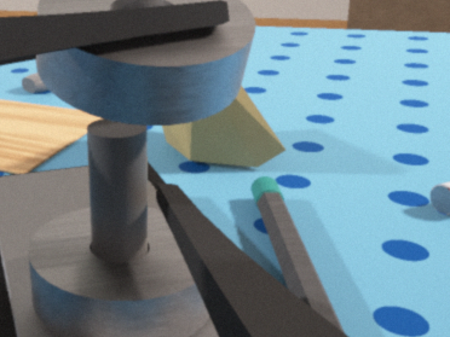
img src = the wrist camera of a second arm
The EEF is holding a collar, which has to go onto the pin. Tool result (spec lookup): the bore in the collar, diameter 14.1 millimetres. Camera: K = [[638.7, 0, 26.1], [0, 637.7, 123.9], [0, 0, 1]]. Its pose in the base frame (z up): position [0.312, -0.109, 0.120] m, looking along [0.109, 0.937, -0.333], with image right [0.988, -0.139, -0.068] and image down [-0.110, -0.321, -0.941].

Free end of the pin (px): (116, 127)
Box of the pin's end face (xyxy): [86, 117, 146, 137]
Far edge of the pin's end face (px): (116, 117)
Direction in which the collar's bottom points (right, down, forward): [-0.02, 0.80, 0.60]
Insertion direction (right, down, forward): [0.07, 0.94, 0.33]
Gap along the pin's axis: 13 mm
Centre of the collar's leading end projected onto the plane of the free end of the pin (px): (137, 125)
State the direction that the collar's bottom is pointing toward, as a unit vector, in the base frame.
[-0.04, 0.30, -0.95]
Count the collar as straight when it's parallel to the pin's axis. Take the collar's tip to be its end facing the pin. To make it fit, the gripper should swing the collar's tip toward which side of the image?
Right
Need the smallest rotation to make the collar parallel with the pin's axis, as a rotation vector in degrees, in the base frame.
[-18, -2, 0]
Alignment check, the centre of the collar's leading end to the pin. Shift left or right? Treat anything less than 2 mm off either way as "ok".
Left
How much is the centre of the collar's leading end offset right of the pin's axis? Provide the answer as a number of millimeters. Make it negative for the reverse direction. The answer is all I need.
5
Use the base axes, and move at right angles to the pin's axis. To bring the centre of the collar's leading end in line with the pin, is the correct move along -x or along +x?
-x
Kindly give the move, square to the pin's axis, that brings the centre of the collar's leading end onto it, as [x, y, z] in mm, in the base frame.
[-4.6, 0.5, 0.0]
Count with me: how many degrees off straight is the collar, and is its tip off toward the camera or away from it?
16 degrees, away from the camera.
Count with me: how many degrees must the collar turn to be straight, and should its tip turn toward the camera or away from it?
16 degrees, toward the camera.
